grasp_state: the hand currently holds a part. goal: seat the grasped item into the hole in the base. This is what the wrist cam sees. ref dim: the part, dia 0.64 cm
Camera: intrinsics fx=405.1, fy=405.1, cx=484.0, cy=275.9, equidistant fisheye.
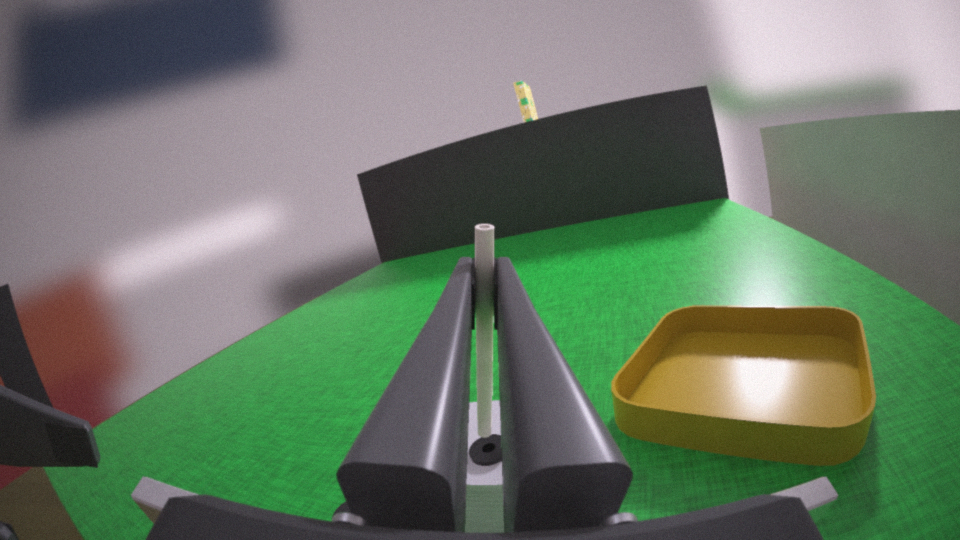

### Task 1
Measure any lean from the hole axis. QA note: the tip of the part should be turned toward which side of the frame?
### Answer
Right
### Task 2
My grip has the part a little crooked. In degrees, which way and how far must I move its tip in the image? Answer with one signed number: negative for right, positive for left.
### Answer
-13°
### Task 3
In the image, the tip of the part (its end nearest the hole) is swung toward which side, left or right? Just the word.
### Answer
left
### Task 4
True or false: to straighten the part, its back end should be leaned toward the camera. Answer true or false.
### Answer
false
